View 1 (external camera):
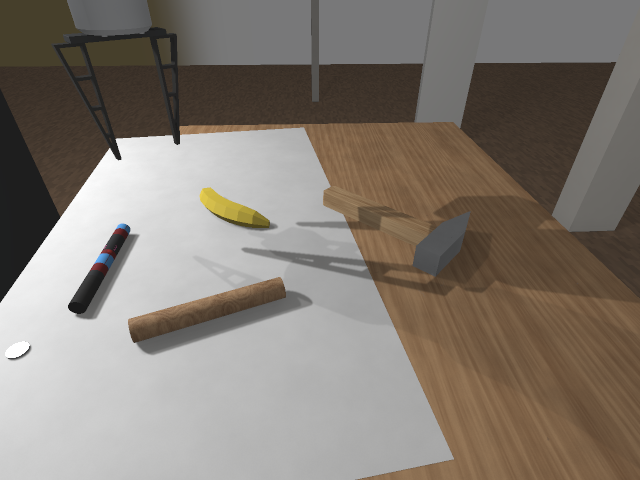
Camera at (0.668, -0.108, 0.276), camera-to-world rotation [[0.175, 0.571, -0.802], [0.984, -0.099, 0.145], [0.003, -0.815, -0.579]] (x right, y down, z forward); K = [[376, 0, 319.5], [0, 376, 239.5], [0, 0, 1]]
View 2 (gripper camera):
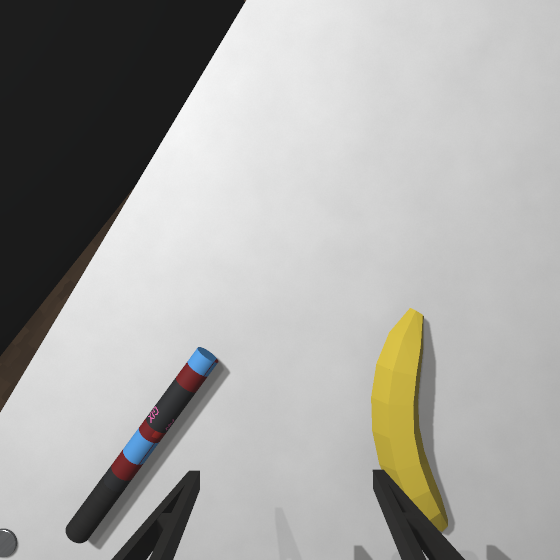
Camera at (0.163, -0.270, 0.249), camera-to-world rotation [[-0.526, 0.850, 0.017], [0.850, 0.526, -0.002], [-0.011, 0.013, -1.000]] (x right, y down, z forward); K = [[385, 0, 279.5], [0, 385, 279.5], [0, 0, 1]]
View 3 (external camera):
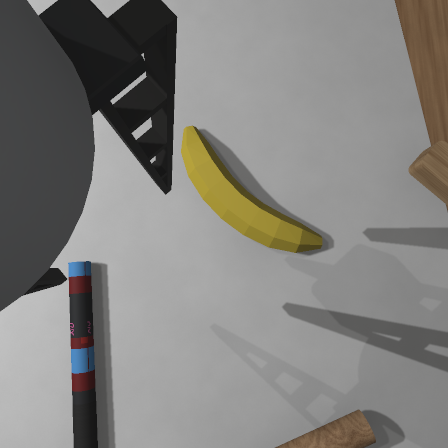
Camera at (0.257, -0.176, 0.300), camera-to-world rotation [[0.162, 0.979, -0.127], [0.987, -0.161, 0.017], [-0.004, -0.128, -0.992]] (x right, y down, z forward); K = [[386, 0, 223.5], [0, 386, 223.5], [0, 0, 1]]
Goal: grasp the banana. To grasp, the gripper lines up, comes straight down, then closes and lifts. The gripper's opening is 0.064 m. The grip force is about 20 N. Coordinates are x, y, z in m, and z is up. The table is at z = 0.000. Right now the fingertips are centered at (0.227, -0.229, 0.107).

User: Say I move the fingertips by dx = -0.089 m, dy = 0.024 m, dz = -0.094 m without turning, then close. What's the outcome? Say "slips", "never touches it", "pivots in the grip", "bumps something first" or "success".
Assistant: never touches it

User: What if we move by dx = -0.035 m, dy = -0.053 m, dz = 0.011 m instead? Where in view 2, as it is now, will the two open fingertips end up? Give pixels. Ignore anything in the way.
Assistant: (115, 328) and (302, 326)

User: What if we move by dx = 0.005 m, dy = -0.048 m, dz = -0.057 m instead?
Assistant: (141, 380) and (264, 379)

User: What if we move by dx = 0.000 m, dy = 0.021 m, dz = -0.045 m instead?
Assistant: (256, 452) and (387, 452)

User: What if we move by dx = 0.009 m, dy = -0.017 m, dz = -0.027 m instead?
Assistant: (169, 443) and (313, 443)
